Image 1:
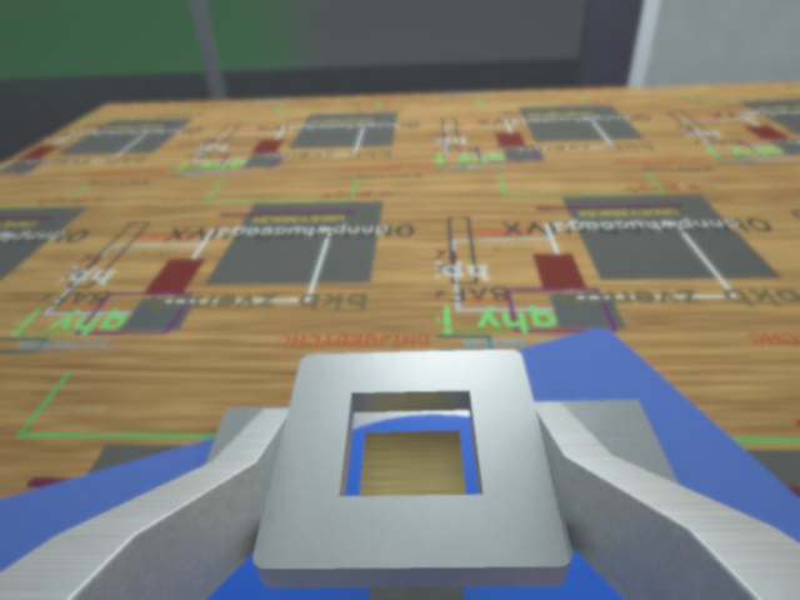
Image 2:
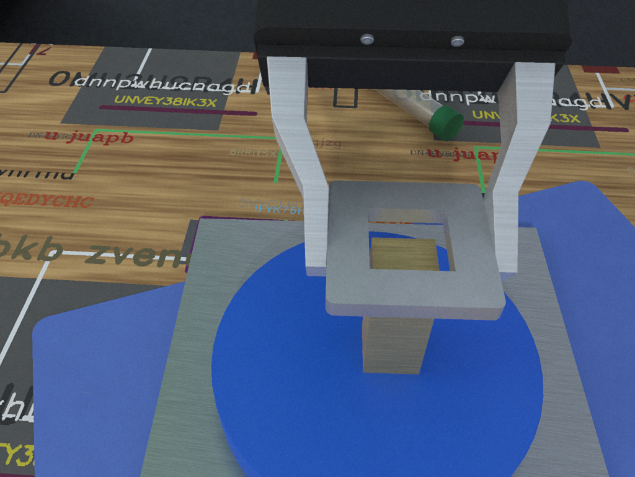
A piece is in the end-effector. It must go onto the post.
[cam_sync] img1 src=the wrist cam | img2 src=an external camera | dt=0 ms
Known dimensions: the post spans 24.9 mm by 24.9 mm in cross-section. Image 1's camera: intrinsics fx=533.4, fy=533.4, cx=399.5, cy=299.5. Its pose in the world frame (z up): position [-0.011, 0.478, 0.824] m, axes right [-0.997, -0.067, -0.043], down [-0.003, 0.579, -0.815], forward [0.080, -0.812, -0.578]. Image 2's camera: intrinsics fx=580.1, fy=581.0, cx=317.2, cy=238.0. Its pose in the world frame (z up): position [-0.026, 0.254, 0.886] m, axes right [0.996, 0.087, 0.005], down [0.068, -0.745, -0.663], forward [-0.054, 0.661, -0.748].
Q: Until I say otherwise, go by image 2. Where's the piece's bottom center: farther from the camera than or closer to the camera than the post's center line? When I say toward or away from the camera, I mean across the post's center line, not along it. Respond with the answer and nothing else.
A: Farther
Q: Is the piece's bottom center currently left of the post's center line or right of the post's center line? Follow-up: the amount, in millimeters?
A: Left, 0.2 mm
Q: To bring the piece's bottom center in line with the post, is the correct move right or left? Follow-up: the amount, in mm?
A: Right, 0.2 mm
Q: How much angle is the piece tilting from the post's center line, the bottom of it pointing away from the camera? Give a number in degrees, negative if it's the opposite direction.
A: -0.1
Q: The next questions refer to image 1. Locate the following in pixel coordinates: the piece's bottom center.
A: (411, 458)
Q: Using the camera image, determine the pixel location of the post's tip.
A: (412, 470)
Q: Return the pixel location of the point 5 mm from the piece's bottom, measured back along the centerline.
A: (411, 445)
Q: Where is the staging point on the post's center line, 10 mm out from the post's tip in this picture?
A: (411, 443)
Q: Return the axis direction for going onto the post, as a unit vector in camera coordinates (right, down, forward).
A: [0.04, 0.82, 0.58]
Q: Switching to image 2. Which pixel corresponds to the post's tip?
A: (405, 262)
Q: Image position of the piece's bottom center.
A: (407, 251)
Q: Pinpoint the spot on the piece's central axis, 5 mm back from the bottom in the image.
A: (408, 242)
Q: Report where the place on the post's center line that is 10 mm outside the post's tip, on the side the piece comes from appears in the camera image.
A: (408, 245)
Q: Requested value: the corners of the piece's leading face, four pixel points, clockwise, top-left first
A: (328, 193), (475, 197), (502, 321), (325, 315)
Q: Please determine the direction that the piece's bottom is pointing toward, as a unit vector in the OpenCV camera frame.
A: [0.00, 0.67, 0.75]
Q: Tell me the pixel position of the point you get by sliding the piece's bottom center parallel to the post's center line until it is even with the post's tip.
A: (405, 261)
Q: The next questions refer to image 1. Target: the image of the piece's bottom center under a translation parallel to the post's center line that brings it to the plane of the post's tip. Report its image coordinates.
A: (412, 474)
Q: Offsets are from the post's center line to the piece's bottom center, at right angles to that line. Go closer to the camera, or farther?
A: Farther.
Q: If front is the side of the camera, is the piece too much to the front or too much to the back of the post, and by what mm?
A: Too much to the front, 0.9 mm.
